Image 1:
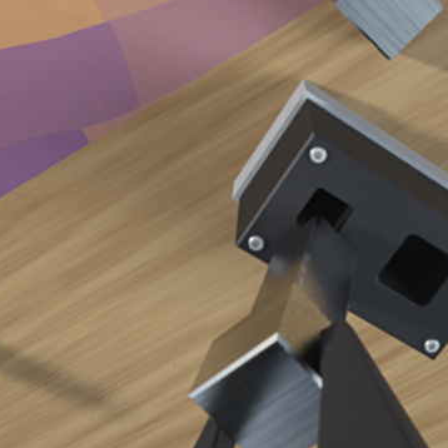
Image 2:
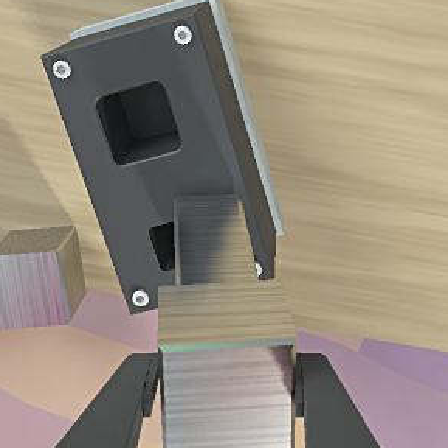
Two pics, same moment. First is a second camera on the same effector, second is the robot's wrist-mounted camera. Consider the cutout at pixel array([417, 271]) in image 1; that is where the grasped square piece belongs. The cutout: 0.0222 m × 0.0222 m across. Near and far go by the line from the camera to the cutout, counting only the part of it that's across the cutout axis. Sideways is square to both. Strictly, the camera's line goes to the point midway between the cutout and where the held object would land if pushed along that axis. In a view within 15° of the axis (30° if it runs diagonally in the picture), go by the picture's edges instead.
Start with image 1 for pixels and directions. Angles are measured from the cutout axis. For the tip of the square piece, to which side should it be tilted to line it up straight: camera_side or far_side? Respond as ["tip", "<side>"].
["tip", "camera_side"]
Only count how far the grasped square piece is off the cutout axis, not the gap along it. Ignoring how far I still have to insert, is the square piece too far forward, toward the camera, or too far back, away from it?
It's too far forward.
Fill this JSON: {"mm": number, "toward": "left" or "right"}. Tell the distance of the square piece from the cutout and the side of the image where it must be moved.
{"mm": 32.8, "toward": "right"}
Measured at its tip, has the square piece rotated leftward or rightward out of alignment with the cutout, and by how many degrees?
Rightward, 10°
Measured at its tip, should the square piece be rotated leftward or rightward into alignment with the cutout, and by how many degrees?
Leftward, 10°
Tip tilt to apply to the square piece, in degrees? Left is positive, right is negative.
+10°
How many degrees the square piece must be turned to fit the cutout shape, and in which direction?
16° counterclockwise
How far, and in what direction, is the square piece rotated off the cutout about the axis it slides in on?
16 degrees clockwise
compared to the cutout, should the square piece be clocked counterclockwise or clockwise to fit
counterclockwise
